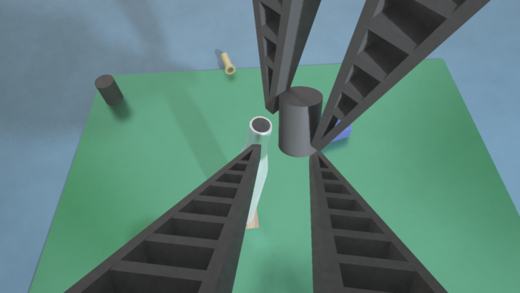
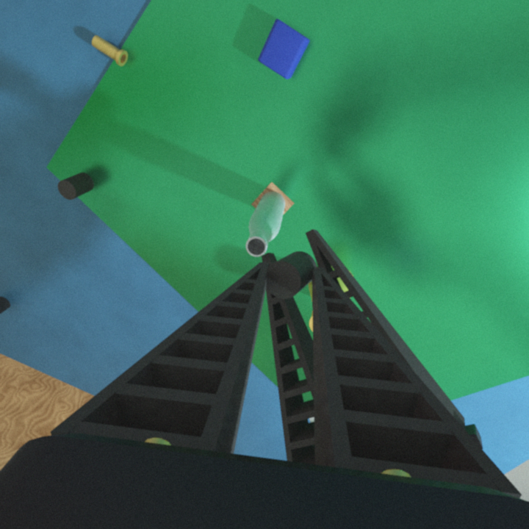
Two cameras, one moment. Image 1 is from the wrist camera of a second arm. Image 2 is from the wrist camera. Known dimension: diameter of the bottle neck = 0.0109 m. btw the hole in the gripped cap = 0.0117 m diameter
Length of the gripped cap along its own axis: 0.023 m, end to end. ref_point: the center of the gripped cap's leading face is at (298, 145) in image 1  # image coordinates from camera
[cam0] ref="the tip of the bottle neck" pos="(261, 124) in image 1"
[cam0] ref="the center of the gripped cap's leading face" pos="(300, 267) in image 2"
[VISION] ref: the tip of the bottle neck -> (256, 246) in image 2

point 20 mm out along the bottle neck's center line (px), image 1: (268, 95)
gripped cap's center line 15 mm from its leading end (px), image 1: (299, 114)
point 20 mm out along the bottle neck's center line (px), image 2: (250, 261)
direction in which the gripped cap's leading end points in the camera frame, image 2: [0.42, -0.22, 0.88]
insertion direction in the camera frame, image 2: [0.11, -0.38, 0.92]
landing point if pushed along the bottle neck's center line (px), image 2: (300, 258)
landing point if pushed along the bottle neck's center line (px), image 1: (291, 161)
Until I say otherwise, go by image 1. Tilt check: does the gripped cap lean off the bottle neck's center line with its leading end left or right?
right
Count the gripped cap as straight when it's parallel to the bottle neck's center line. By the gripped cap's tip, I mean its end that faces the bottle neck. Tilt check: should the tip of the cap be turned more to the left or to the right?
left
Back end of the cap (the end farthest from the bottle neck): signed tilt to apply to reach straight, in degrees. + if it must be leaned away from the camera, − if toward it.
-16°
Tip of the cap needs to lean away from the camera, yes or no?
Yes
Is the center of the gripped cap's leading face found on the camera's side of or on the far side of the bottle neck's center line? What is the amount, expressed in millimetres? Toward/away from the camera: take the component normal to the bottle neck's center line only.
14.6 mm to the camera's side
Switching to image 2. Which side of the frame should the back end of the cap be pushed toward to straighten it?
Right
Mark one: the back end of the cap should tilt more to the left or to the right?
right
